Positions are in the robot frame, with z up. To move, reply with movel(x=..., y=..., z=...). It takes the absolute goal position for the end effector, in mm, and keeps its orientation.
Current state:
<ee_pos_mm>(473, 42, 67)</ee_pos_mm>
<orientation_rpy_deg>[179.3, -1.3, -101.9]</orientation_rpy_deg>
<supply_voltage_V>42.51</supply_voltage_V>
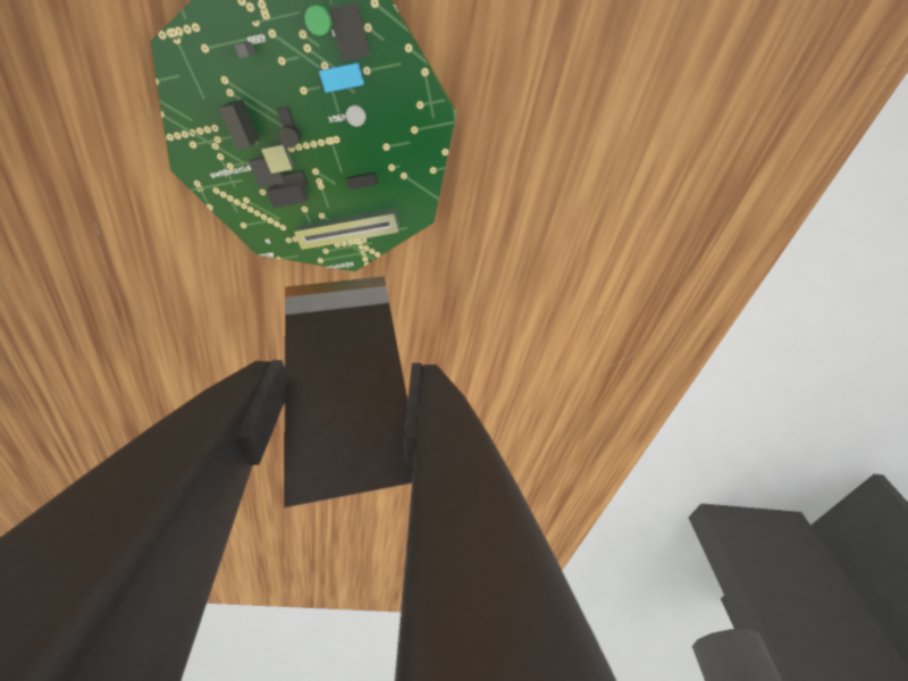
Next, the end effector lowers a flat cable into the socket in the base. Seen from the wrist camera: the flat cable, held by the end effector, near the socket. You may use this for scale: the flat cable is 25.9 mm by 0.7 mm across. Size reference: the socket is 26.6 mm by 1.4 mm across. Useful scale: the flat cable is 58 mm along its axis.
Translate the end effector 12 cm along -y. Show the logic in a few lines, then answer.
Now at (473, 42, 67)
Move by (0, -120, 0)
x: 473 + 0 = 473
y: 42 - 120 = -78
z: 67 + 0 = 67
Final answer: movel(x=473, y=-78, z=67)
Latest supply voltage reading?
42.51 V
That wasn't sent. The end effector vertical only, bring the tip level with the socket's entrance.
movel(x=473, y=42, z=42)
